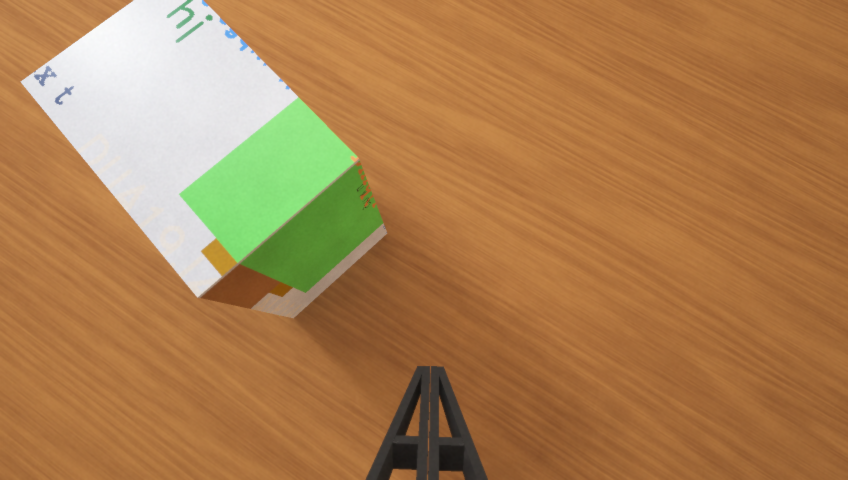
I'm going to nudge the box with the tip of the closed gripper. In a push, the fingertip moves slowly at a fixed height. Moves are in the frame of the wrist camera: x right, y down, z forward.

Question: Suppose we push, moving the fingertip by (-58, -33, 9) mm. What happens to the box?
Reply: It slides, and turns clockwise by about 10° (seen from above).

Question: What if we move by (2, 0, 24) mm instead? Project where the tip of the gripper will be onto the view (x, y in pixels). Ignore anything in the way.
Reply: (434, 352)

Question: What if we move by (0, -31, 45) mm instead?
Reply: (428, 256)
